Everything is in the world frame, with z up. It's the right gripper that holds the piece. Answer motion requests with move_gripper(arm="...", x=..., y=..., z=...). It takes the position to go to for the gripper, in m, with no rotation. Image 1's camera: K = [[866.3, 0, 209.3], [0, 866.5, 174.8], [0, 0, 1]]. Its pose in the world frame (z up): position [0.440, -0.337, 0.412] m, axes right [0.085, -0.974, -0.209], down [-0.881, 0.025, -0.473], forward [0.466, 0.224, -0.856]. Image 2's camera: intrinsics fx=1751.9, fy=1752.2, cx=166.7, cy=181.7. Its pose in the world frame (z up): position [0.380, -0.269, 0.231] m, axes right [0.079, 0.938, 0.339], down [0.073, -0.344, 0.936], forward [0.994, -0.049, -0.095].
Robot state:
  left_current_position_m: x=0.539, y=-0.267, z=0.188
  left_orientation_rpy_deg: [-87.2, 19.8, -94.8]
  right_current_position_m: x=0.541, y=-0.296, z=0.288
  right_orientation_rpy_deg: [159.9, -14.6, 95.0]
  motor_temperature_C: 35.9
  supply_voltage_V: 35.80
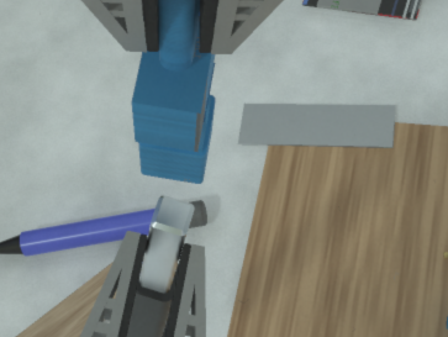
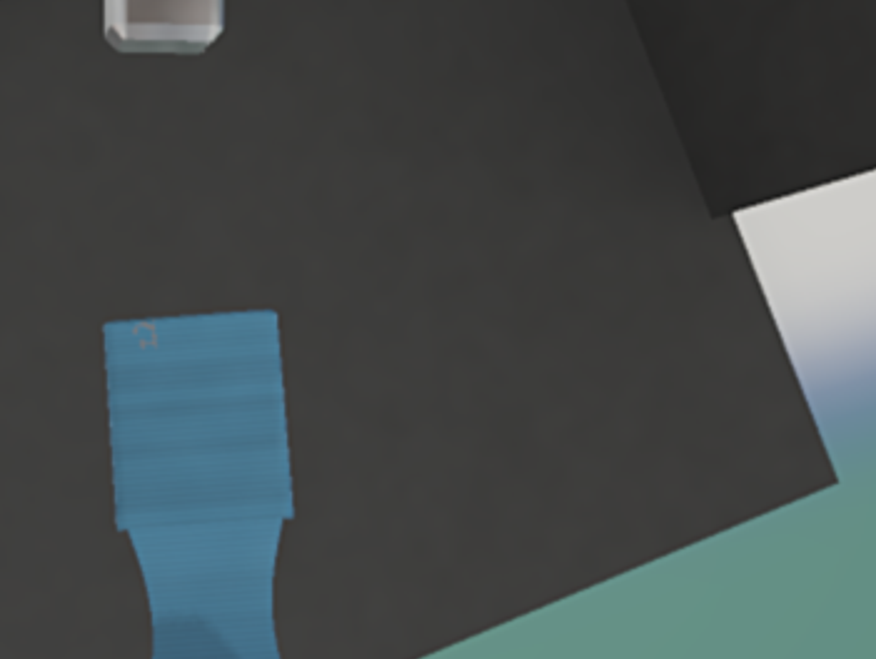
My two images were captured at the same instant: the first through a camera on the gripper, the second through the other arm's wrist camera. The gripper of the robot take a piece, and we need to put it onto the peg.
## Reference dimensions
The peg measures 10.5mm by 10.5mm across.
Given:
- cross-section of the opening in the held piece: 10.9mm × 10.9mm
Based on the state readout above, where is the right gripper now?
x=0.541, y=-0.296, z=0.288
